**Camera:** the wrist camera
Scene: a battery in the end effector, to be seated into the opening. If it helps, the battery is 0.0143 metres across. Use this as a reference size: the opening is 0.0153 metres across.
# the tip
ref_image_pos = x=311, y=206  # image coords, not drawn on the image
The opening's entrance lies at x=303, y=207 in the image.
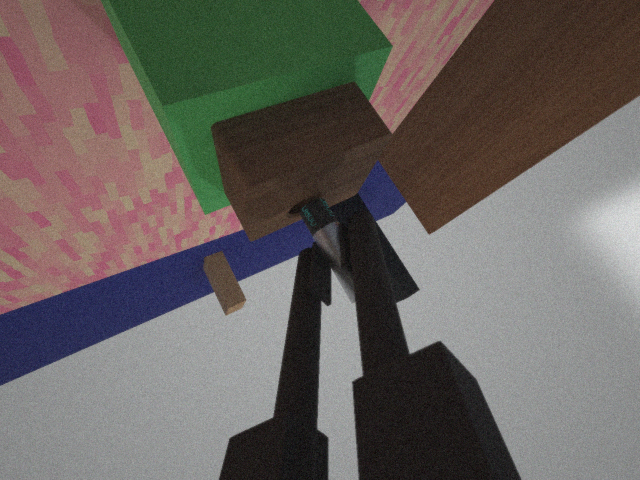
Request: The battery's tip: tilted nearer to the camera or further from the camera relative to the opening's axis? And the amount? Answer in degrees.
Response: nearer, 0.6°

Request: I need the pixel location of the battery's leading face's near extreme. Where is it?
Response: x=309, y=202

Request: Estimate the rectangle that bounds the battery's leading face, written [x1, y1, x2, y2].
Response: [298, 197, 324, 214]

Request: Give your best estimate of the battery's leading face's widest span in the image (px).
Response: 29 px

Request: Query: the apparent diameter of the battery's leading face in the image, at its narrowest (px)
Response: 9 px

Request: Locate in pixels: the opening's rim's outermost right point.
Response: x=316, y=199

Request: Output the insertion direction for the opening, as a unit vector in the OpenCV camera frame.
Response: [-0.49, -0.84, 0.22]

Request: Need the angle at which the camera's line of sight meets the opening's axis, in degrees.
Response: 70.6°

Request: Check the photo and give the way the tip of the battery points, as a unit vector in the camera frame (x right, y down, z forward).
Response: [-0.50, -0.84, 0.21]

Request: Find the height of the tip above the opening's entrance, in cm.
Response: 0.16 cm

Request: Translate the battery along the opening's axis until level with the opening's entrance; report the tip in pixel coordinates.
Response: x=310, y=203

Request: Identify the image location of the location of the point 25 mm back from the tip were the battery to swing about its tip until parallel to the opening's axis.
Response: x=337, y=249

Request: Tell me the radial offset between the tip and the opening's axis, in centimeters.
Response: 0.39 cm
